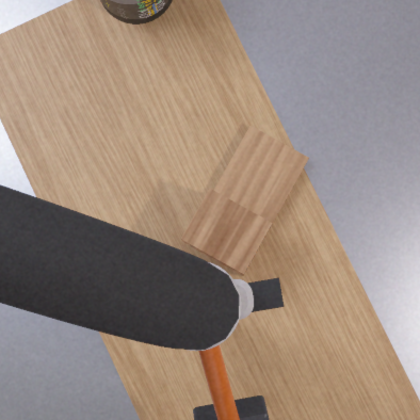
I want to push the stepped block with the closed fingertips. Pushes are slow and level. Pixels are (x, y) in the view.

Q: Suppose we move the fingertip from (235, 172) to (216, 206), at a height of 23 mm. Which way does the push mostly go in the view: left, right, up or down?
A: down

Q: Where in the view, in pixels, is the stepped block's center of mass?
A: (234, 220)

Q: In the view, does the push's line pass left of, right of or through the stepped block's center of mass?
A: Left of it

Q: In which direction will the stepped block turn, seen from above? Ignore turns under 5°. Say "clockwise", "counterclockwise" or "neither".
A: counterclockwise
